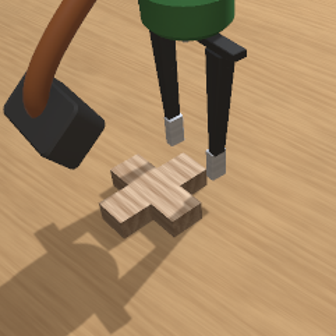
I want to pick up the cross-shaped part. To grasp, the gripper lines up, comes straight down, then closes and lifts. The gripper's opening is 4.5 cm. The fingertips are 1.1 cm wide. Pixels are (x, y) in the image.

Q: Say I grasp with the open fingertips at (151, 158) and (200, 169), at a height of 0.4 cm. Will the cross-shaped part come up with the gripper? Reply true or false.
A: false
